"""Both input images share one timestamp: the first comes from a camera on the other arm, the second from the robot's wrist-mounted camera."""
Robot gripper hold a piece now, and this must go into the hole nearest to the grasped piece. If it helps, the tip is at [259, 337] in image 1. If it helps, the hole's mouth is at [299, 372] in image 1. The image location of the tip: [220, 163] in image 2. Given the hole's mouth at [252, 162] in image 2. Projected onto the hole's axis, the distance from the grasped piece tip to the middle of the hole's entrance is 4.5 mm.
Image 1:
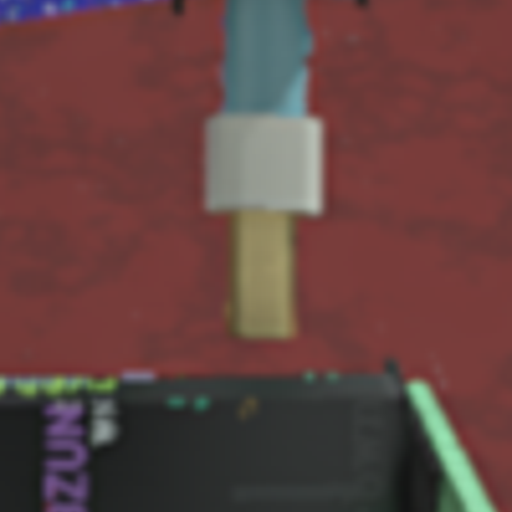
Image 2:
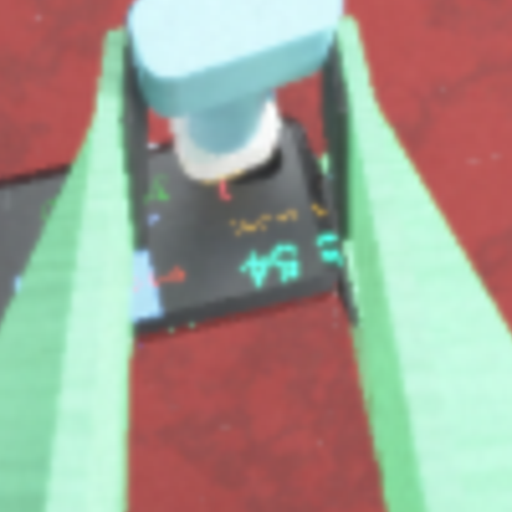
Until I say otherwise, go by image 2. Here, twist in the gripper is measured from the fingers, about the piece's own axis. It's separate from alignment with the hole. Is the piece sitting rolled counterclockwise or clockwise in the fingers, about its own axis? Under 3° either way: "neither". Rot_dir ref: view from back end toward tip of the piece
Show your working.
Across its tip, its midline runs from [195, 171] to [245, 154]
Square in the fingers, that would run from [194, 164] to [246, 162]
So it's rolled about 16° counterclockwise
Final answer: Counterclockwise
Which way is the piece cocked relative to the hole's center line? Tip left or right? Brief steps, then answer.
Tip at [220, 163]
50 mm back along its center line: [229, 73]
If it were straight, that would be at [211, 77]
The difference has a component of 18.6 px right
At about 8.34 px/mm, that's 18.6 / 8.34 = 2.2 mm
Its back end leans asin(2.2 / 50) = 3° that way, so its tip points left
Final answer: Left
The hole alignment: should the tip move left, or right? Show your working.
Tip at [220, 163], hole at [252, 162]
Gap along the axis ≈ 4.5 mm
Pushed straight in, it lands at [220, 169]
Its miss has a component of 31.2 px left
Scale that way ≈ 6.42 px/mm
Offset = 31.2 / 6.42 = 4.9 mm
Final answer: Right
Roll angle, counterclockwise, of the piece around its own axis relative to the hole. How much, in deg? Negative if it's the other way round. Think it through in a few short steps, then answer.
Across its tip, its midline runs from [195, 171] to [245, 154]
Matched to the hole, that would run from [194, 168] to [245, 157]
So it's rolled about 6° counterclockwise
Final answer: 6
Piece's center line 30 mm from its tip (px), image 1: [264, 98]
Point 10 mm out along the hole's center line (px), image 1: [298, 292]
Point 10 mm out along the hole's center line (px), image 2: [252, 148]
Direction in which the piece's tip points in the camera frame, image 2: [-0.05, 0.36, 0.93]
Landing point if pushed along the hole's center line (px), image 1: [260, 373]
